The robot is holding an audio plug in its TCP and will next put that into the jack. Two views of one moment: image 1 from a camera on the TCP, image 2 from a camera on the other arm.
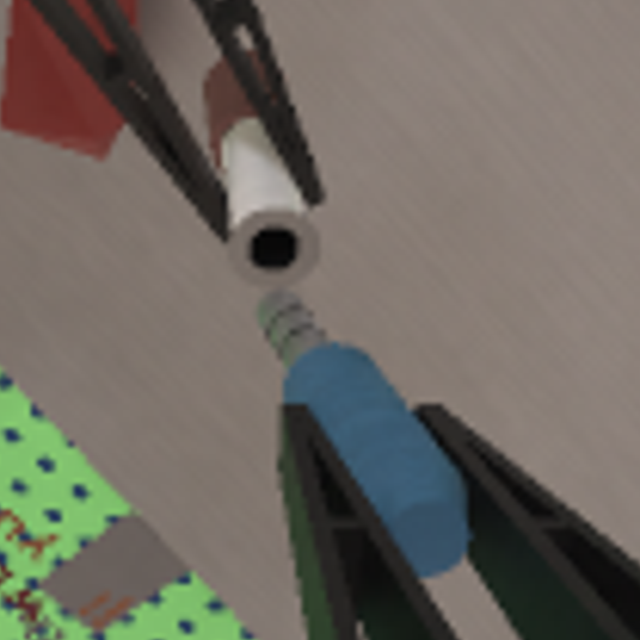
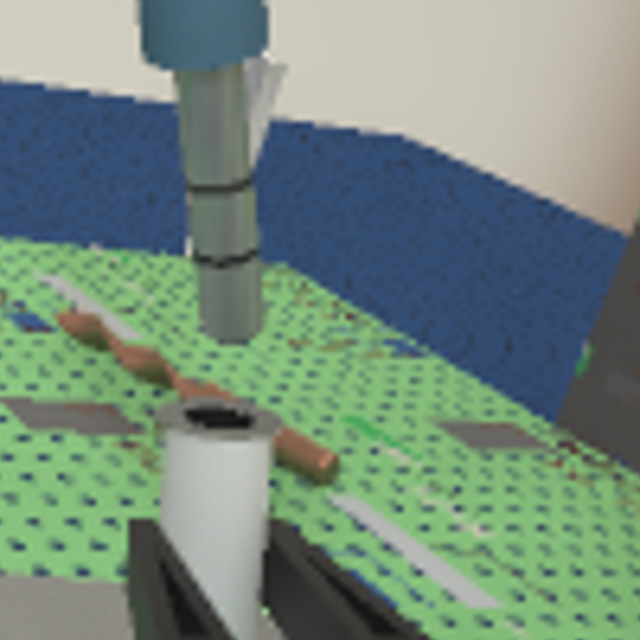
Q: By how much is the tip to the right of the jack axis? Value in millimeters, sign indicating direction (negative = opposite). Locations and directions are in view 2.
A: +0.8
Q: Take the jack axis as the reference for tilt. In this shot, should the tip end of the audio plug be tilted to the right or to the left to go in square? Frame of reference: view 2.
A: It should be tilted to the left.
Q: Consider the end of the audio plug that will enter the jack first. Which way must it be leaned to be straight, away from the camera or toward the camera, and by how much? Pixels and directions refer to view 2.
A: Toward the camera, 11.8°
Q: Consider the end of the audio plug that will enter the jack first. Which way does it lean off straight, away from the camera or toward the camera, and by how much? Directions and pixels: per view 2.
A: Away from the camera, 11.8°
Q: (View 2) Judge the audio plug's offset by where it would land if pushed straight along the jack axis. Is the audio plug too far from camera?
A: Yes
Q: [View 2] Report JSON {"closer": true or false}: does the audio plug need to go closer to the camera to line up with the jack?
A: {"closer": true}
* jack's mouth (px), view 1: x=273, y=248
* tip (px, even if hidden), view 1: x=278, y=309
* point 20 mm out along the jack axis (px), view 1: x=288, y=328
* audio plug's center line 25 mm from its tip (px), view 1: x=322, y=376
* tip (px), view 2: x=234, y=334
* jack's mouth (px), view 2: x=219, y=418
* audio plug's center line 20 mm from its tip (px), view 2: x=215, y=149
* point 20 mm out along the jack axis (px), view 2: x=233, y=220
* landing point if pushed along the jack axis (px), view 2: x=229, y=403
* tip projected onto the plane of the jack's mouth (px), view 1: x=273, y=281
